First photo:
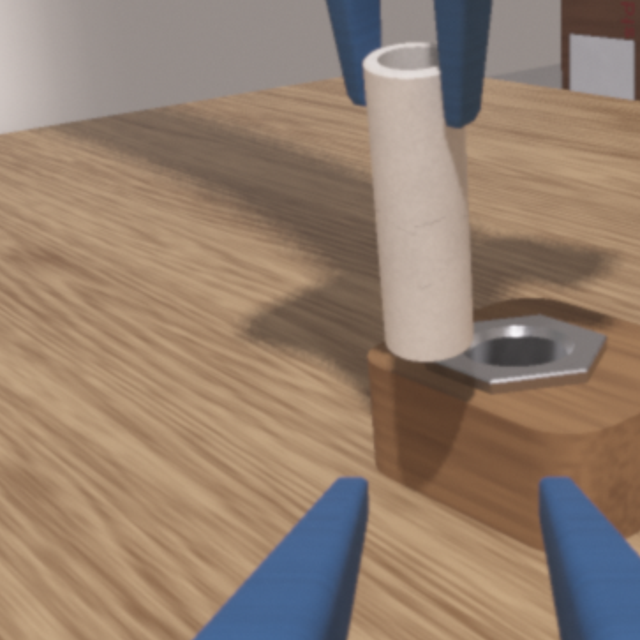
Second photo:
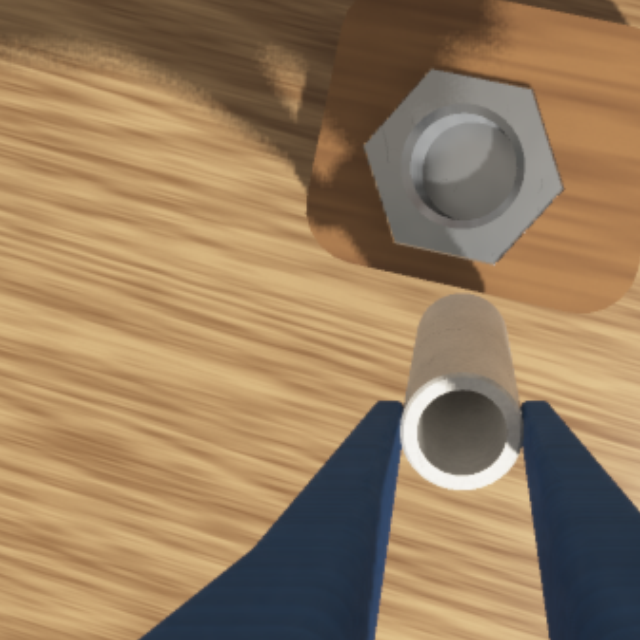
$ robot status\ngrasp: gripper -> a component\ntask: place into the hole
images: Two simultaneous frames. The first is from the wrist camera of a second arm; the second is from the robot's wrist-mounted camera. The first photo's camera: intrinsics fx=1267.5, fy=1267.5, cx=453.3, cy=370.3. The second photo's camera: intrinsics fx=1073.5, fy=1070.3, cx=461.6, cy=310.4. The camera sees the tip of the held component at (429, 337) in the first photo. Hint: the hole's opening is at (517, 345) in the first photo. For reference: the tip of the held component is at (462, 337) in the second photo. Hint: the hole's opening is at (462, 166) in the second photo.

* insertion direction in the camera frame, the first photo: [0.04, 0.93, 0.38]
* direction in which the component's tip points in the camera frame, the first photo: [0.04, 0.84, 0.54]

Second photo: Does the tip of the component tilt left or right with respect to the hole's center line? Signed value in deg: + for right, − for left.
-6
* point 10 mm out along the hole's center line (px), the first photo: (516, 303)
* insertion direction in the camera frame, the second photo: [0.11, -0.07, 0.99]

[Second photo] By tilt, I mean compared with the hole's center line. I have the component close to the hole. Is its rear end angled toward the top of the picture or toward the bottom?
Bottom
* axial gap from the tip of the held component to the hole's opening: 13.3 mm
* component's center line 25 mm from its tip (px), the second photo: (462, 372)

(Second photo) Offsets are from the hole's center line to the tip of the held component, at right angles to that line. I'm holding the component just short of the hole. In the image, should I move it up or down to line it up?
up

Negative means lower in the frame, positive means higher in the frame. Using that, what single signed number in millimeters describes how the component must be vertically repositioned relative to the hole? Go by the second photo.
+33.5 mm
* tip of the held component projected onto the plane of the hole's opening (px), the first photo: (432, 399)
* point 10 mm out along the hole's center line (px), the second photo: (456, 163)
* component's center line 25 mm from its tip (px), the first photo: (422, 223)
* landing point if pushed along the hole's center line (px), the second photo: (469, 331)

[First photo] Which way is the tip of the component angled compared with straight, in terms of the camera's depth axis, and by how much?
Away from the camera, 10°

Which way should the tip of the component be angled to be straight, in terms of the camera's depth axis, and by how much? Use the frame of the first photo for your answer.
Toward the camera, 10°

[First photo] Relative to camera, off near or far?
Near

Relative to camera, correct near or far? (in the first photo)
Far

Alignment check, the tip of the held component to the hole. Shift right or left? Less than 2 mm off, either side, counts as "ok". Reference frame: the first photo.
right
